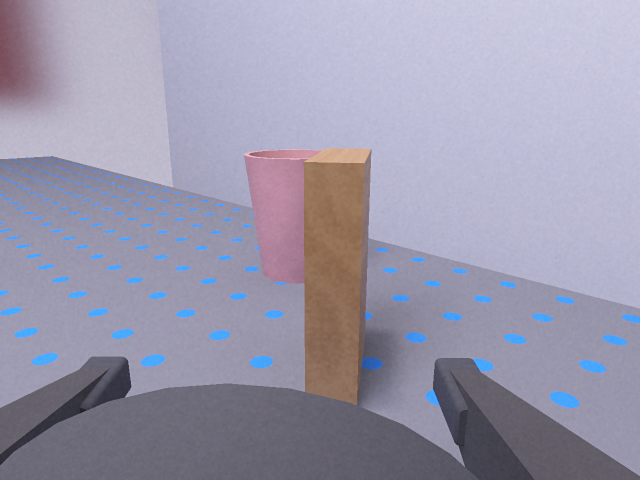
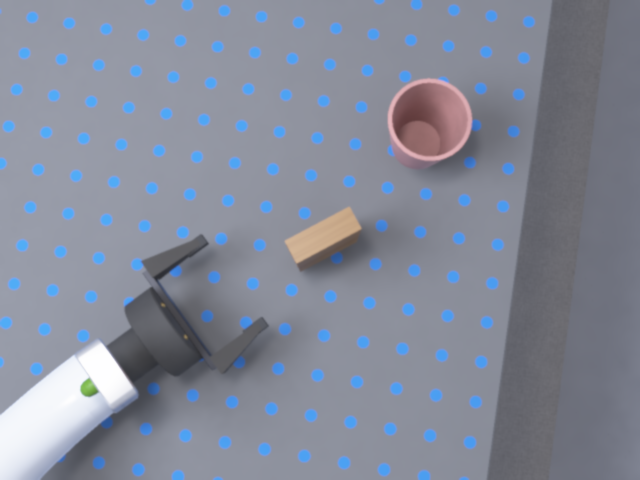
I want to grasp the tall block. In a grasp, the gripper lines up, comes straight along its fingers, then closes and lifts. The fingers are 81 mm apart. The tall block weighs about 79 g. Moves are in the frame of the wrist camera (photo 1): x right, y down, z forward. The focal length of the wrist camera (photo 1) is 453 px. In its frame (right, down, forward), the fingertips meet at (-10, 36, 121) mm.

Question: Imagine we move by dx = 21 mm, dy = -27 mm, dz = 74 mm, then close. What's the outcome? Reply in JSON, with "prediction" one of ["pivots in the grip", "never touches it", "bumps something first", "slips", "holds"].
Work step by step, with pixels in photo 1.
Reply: Open fingertips: (251, 259) and (439, 260)
Their height above the table: 56 mm
Way in: clear.
The fingers overlap it by 28 mm from their tips.
Width at the pads: 22 mm
Once gripped, the pads press on it head-on.
Weight: about 79 g
Center of mass: (340, 268)
The pads can hold that.
Answer: {"prediction": "holds"}

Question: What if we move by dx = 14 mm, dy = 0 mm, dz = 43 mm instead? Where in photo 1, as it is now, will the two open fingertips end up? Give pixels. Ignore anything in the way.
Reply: (217, 337) and (440, 338)

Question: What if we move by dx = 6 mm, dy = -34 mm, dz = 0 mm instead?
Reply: (153, 247) and (455, 248)

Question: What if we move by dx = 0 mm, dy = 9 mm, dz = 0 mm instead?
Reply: (130, 406) and (433, 407)

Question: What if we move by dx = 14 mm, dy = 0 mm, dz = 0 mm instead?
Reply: (184, 373) and (487, 374)

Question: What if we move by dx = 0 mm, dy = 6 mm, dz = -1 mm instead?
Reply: (128, 395) and (432, 396)

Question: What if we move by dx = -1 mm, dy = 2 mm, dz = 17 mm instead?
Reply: (151, 364) and (417, 365)

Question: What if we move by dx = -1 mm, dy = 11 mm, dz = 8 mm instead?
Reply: (138, 404) and (422, 405)

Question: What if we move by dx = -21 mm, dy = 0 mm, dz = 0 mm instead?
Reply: (52, 373) and (354, 374)
